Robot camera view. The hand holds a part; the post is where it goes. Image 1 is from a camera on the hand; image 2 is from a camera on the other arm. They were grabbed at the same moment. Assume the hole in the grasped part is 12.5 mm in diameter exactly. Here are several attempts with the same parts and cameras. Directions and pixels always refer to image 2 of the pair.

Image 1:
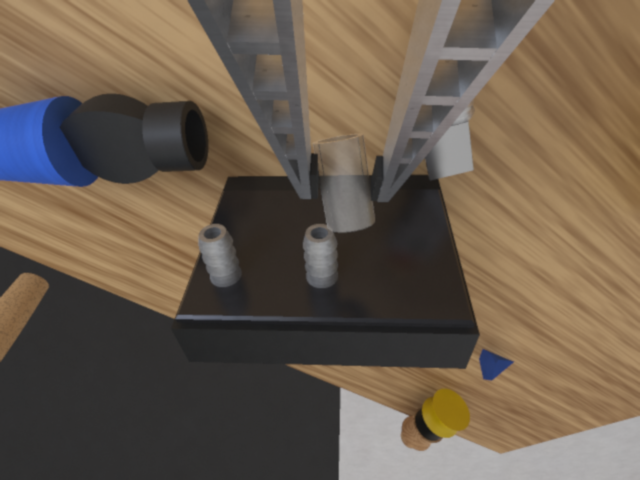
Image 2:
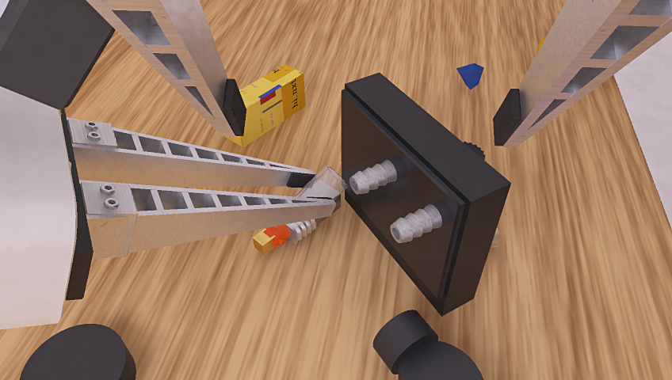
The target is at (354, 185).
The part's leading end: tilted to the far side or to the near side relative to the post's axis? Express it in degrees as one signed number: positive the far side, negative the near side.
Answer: -13

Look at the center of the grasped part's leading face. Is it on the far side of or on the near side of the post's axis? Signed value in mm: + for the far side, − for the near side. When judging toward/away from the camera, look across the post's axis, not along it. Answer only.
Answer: 7.3

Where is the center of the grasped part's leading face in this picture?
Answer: (337, 175)

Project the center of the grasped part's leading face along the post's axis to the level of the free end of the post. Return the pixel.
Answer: (343, 173)

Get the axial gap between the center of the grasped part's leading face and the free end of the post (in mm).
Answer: 3.9

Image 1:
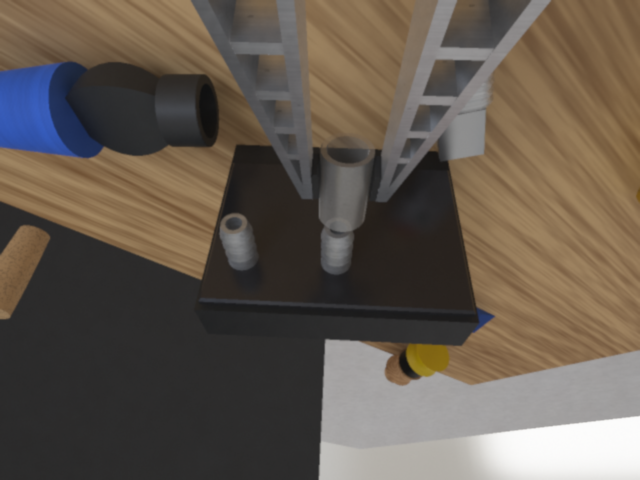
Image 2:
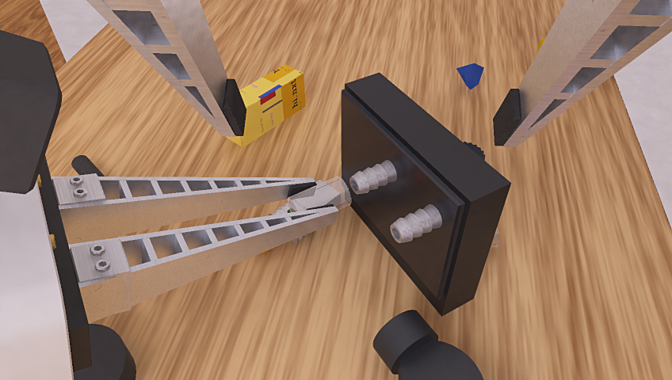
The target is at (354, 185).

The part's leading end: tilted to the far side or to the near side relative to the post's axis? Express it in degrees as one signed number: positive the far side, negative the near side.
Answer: -3

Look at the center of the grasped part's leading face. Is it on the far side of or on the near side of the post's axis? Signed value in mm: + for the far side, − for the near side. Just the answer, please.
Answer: 1.8

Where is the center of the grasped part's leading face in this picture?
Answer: (344, 190)

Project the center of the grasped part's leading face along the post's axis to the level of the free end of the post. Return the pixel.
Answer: (353, 186)

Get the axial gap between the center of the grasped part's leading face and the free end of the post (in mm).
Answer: 5.5

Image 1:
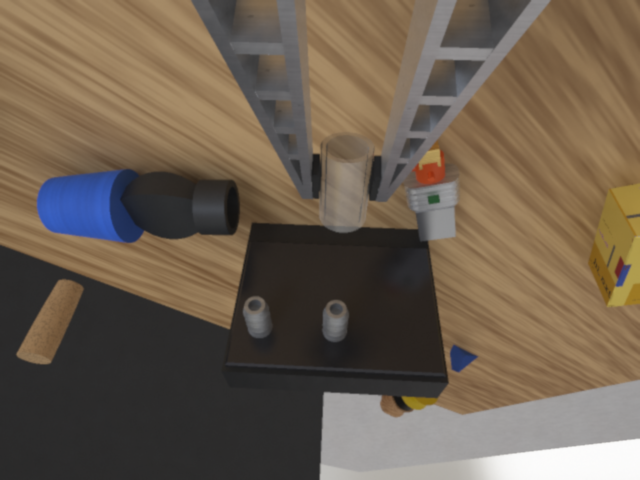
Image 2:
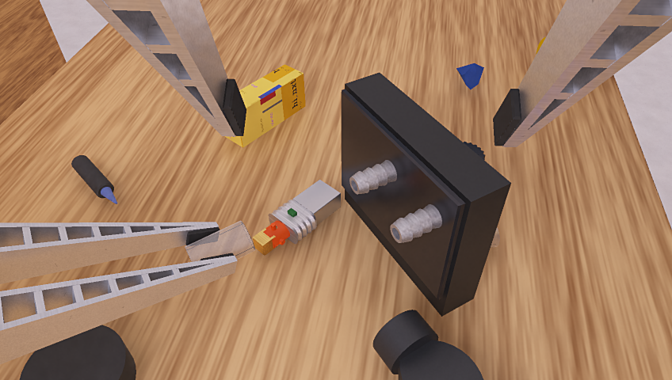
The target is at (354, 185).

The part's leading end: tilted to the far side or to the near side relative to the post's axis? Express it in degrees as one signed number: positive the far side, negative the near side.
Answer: -4

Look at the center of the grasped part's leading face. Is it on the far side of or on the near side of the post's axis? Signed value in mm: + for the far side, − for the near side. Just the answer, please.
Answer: 3.0

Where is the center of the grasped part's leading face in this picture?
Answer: (248, 235)

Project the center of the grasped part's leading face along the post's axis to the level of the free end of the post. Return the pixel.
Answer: (354, 191)

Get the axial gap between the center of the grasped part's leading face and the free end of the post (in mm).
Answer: 58.8

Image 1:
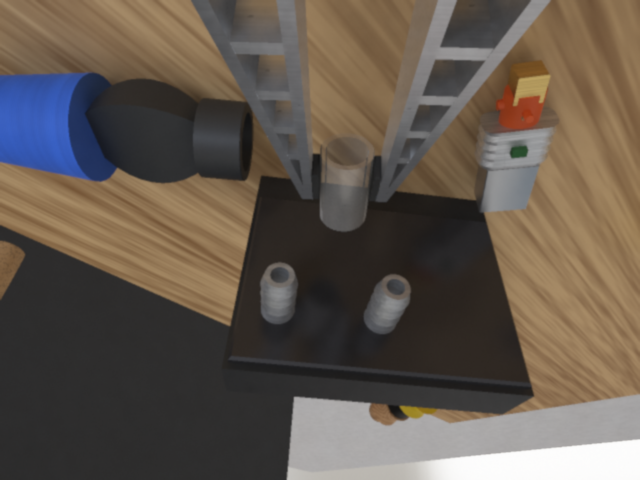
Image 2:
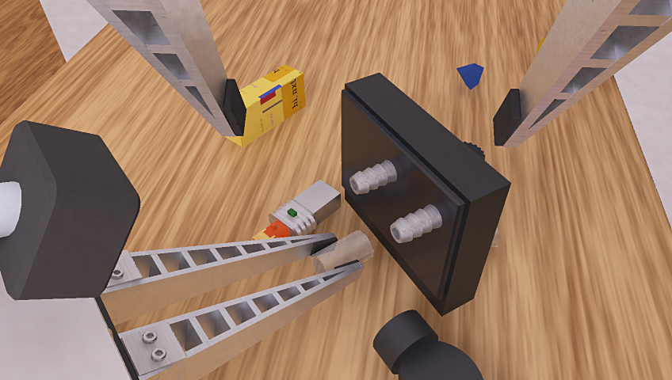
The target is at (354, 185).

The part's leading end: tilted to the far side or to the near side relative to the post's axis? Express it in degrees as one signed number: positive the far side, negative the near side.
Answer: 5

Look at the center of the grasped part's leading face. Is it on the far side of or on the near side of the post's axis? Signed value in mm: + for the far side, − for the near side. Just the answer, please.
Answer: 8.3

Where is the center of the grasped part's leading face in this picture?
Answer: (364, 243)

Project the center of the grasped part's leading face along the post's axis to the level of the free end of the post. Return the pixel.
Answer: (371, 240)

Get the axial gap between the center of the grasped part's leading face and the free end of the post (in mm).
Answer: 4.7
